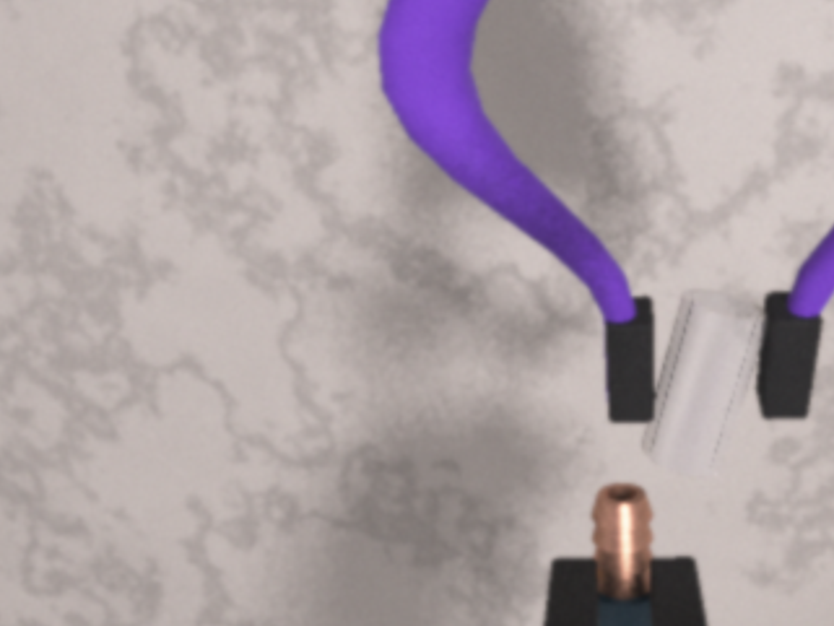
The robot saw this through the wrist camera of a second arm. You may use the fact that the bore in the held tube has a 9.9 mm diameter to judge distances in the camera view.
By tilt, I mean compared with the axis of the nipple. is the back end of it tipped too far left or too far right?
right
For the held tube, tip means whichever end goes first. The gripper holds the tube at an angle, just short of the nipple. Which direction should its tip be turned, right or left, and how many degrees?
Right, 14.9 degrees
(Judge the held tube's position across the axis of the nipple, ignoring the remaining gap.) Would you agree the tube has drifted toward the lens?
No
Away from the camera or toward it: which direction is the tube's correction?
Toward the camera.
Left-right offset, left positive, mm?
-9 mm
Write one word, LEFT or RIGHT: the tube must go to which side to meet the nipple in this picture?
LEFT
